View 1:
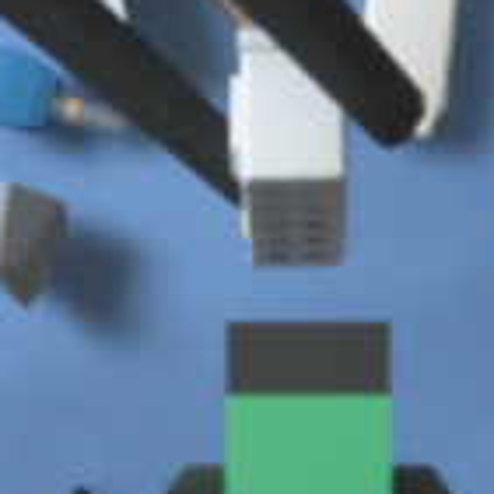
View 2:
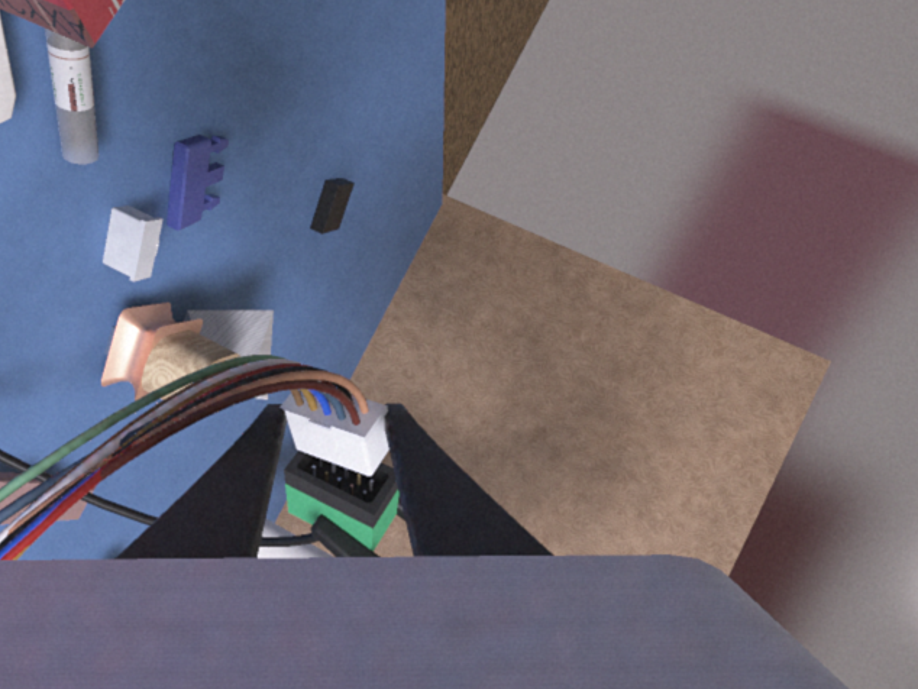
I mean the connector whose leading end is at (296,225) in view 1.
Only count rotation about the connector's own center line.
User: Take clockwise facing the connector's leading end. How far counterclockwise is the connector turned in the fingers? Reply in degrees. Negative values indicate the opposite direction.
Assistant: 31.5
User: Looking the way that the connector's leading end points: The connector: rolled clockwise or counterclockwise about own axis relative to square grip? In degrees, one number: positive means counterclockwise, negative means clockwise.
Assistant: -31.5
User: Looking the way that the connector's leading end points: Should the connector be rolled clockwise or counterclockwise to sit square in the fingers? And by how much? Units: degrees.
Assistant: Counterclockwise, 31.5°
